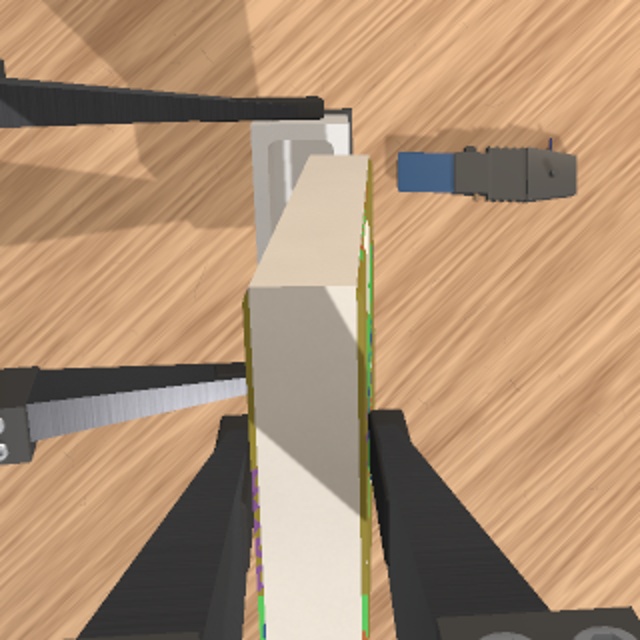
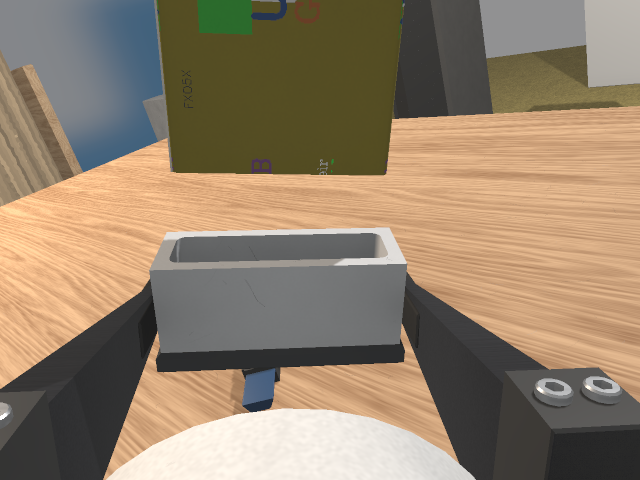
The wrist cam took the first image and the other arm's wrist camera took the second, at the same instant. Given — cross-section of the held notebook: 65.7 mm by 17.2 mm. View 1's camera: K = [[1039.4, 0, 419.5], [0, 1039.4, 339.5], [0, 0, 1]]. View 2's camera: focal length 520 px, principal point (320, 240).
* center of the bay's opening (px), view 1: (304, 257)
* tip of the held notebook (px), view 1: (341, 277)
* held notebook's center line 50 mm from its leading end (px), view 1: (333, 335)
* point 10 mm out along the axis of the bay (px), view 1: (303, 264)
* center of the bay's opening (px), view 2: (280, 246)
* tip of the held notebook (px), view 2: (280, 164)
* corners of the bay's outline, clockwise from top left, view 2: (177, 237), (379, 232), (390, 257), (167, 263)
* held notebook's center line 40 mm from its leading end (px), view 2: (281, 29)
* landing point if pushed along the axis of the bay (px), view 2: (282, 233)
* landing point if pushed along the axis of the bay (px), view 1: (341, 258)

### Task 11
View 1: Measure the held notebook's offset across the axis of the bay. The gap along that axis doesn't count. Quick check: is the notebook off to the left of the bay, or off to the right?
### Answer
It's off to the right.

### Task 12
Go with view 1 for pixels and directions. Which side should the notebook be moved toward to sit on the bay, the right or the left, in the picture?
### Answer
left

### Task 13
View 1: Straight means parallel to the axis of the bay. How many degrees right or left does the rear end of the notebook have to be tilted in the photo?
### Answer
3° right.

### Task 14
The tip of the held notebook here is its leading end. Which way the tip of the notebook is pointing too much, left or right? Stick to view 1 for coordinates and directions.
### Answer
It points too much to the right.

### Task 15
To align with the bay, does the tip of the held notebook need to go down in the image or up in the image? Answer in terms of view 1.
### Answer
up

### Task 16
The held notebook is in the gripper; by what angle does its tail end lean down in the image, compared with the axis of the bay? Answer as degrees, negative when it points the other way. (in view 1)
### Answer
1

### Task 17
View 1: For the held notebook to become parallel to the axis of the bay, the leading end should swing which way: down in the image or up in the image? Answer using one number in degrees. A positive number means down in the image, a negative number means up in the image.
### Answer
1
